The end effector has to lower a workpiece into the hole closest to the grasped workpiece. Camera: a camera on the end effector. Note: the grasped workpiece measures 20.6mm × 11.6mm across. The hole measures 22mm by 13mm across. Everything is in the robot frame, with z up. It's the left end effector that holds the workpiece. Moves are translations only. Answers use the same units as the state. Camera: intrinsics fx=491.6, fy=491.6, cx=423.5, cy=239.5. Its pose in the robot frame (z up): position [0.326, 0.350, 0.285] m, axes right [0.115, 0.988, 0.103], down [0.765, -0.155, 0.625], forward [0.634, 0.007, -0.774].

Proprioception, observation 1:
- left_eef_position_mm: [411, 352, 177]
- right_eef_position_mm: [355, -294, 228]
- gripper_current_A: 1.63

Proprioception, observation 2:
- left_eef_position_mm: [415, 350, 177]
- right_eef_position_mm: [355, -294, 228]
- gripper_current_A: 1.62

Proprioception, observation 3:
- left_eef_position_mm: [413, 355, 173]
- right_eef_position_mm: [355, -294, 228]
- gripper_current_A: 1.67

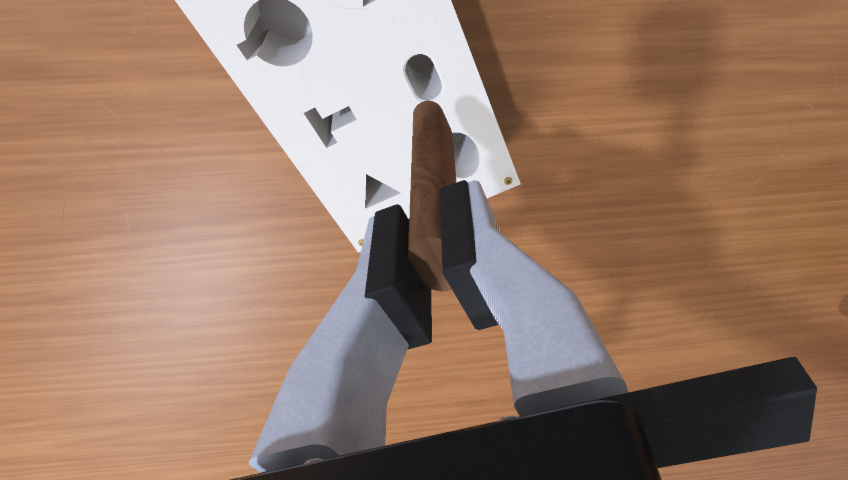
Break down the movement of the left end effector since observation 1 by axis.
[2, 3, -4]

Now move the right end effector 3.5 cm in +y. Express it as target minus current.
[0, 35, 0]
